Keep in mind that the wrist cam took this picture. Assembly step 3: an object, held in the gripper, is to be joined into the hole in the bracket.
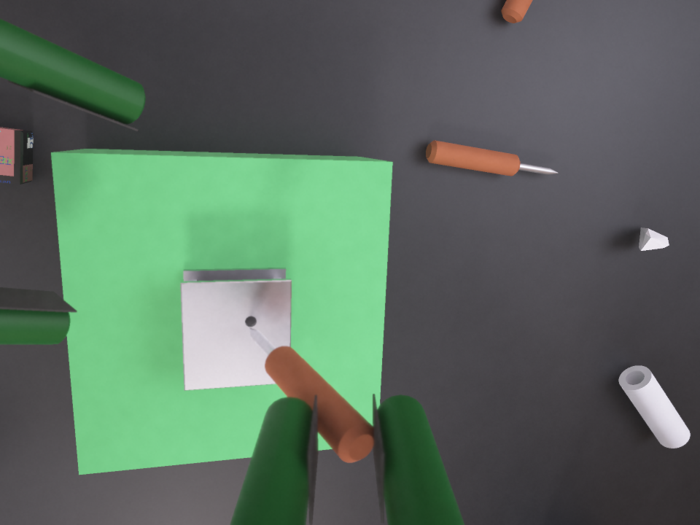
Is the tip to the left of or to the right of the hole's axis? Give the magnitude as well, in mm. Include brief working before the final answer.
Tip at (249, 328), hole at (250, 321)
Gap along the axis ≈ 3.1 mm
Pushed straight in, it lands at (249, 325)
Its miss has a component of 2.4 px to the left
Scale that way ≈ 2.76 px/mm
Offset = 2.4 / 2.76 = 0.9 mm
Answer: 0.9 mm left
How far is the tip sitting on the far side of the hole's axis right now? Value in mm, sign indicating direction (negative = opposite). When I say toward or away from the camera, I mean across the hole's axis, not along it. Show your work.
Tip at (249, 328), hole at (250, 321)
Gap along the axis ≈ 3.1 mm
Pushed straight in, it lands at (249, 325)
Its miss has a component of 3.7 px further from the camera
Scale that way ≈ 2.55 px/mm
Offset = 3.7 / 2.55 = 1.5 mm
Answer: 1.5
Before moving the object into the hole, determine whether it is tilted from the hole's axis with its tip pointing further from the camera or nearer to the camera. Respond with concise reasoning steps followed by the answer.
Tip at (249, 328)
50 mm back along its center line: (313, 396)
If it were straight, that would be at (259, 390)
The difference has a component of 22.0 px further from the camera
At about 3.2 px/mm, that's 22.0 / 3.2 = 6.9 mm
Its tail end leans asin(6.9 / 50) = 8° that way, so its tip points nearer to the camera
Answer: Nearer
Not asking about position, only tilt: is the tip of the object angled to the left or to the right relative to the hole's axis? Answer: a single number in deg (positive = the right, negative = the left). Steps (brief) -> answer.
Tip at (249, 328)
50 mm back along its center line: (313, 396)
If it were straight, that would be at (259, 390)
The difference has a component of 52.8 px to the right
At about 3.57 px/mm, that's 52.8 / 3.57 = 14.8 mm
Its tail end leans asin(14.8 / 50) = 17° that way, so its tip points to the left
Answer: -17
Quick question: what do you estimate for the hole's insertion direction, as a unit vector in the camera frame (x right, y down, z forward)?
[-0.23, -0.23, 0.95]
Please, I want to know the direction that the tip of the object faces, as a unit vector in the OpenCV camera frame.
[-0.52, -0.30, 0.80]
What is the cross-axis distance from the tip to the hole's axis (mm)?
1.7
